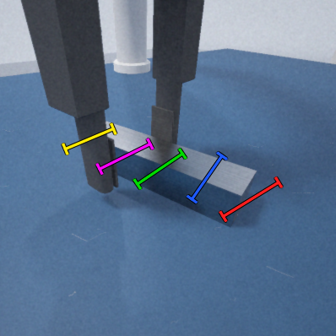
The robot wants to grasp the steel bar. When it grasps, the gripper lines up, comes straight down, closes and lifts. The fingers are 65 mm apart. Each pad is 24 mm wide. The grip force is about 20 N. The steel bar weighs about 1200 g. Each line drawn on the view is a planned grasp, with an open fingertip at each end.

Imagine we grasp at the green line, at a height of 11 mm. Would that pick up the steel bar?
Yes.
